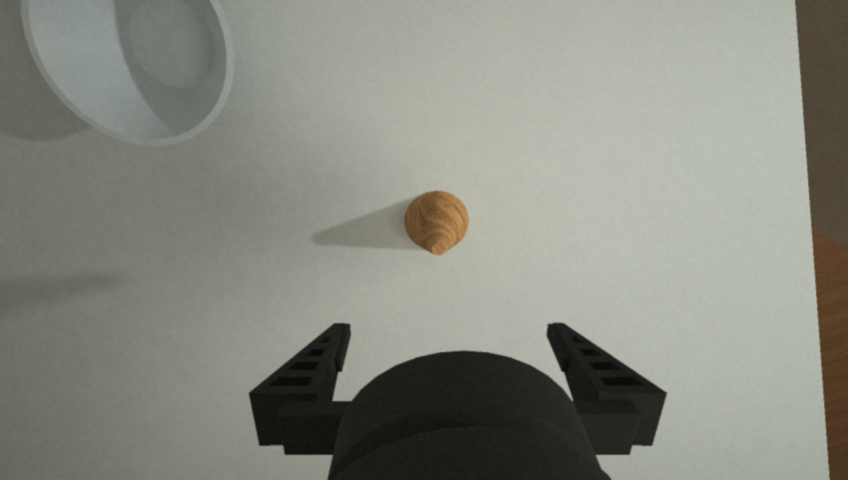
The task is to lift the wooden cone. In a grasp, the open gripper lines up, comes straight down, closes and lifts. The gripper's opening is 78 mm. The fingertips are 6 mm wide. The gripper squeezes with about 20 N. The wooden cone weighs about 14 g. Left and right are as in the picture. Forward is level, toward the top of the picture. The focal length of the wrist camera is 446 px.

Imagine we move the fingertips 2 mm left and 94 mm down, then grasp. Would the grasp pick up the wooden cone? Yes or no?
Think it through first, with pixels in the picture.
Open fingertips: [371, 236] and [503, 236]
Their height above the table: 28 mm
Way in: clear.
The fingers overlap it by 14 mm from their tips.
Width at the pads: 18 mm
Once gripped, the pads press on it about 20° from head-on.
Weight: about 14 g
Center of mass: [437, 229], 2 mm horizontally from the middle of where it's gripped
The pads can hold that.
Answer: Yes

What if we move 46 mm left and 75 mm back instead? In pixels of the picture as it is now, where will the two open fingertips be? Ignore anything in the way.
[263, 463] and [430, 463]

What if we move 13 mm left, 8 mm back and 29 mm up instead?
[301, 396] and [527, 396]
